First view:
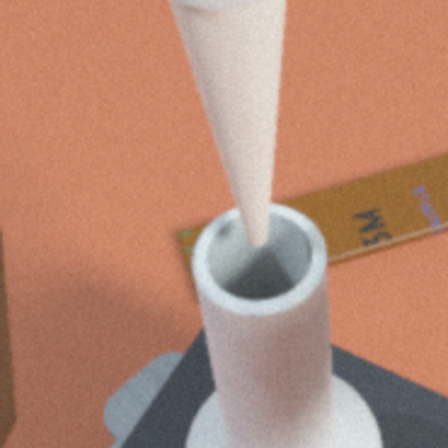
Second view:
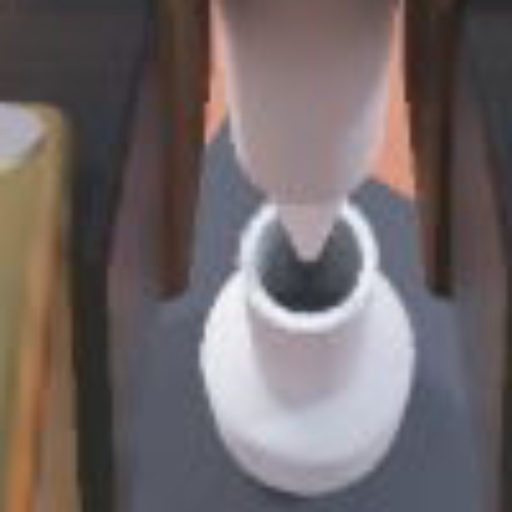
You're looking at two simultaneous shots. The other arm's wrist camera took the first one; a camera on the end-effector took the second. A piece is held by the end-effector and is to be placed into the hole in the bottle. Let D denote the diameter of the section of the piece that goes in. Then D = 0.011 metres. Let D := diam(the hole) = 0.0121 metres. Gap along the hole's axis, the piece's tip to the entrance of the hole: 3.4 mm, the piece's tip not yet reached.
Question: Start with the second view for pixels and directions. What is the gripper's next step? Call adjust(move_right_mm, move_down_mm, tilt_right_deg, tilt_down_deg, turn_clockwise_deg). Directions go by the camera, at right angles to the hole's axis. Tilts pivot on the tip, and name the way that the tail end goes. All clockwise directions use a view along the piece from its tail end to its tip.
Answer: adjust(0.0, 0.0, 0, 0, 0)
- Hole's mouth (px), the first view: (259, 255)
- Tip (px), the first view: (257, 238)
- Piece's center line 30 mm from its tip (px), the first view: (235, 55)
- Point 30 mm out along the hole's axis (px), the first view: (237, 79)
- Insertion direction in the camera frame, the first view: [0.01, 0.63, 0.78]
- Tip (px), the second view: (308, 251)
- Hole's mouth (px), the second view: (308, 258)
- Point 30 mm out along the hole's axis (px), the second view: (308, 181)
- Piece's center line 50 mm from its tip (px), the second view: (307, 102)
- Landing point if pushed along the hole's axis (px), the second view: (308, 258)
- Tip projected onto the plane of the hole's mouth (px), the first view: (259, 255)
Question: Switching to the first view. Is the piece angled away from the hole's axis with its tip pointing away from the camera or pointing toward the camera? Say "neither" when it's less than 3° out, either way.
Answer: neither
